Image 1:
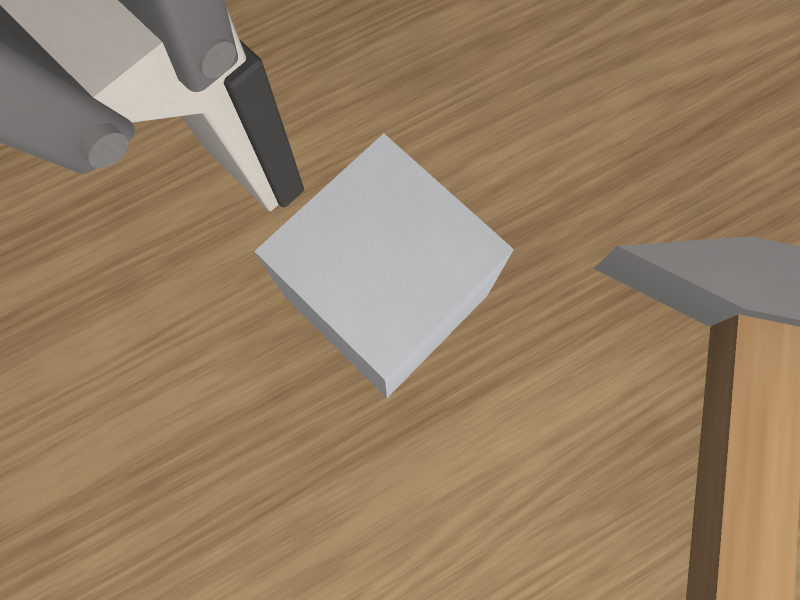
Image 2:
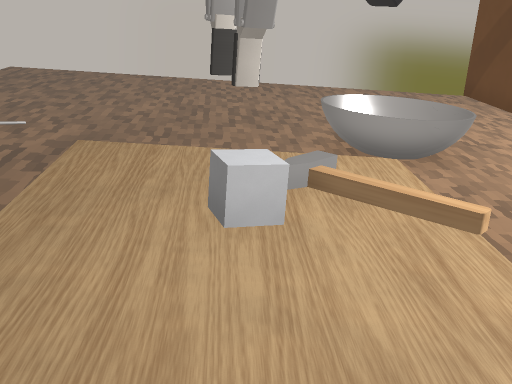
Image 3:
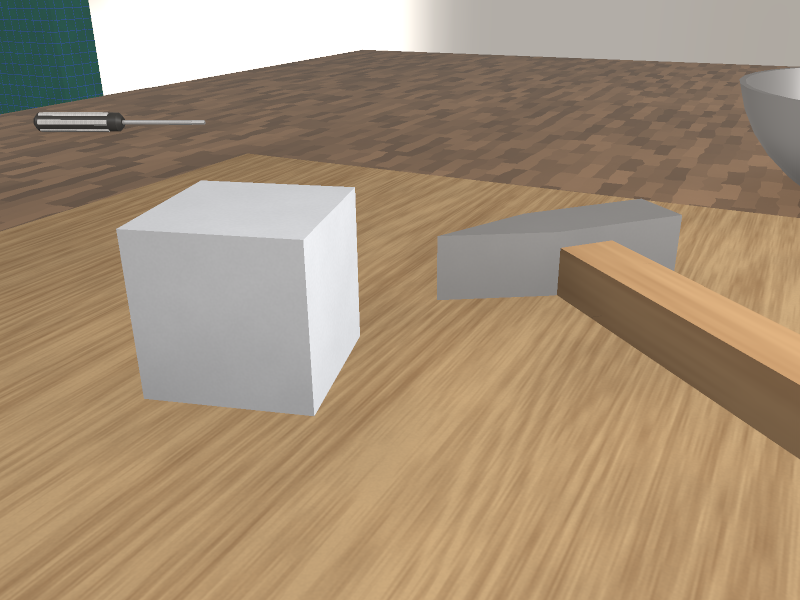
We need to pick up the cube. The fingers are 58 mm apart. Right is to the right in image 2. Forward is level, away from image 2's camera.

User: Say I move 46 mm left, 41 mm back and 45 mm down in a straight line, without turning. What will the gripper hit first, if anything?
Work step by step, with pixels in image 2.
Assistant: Path of the gripper's tip: (232, 80) to (165, 142)
Height above the table: 111 mm to 65 mm
Nothing is in the way.
Answer: Nothing
